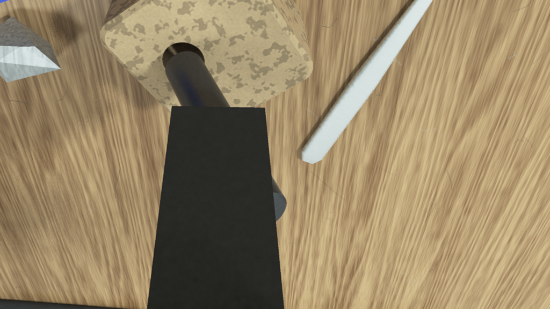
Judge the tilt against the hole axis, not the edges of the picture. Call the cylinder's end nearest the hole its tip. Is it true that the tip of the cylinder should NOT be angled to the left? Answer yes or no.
yes
